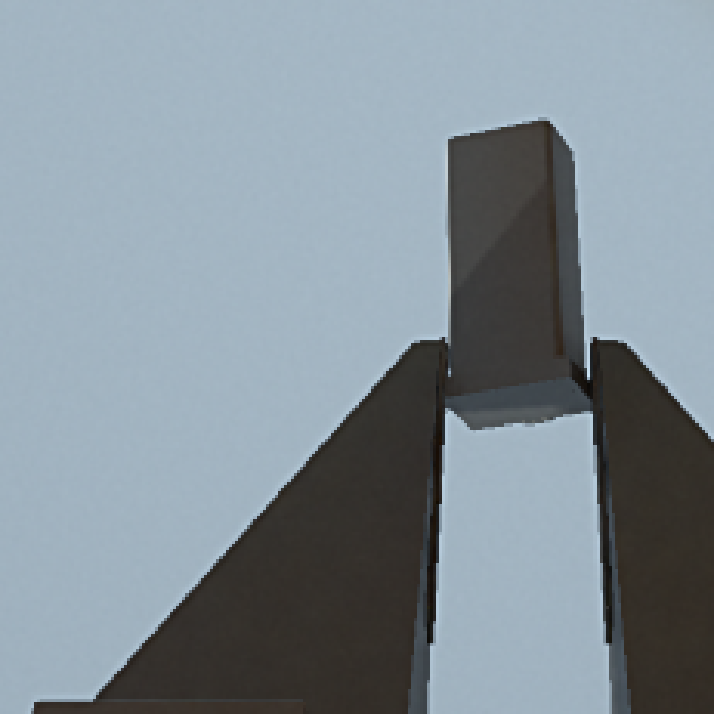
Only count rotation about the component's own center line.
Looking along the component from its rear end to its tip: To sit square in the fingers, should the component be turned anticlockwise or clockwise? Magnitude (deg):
Clockwise, 19°
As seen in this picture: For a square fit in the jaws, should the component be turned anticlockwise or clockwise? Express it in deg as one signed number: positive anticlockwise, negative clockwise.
-19
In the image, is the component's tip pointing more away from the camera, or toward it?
Away
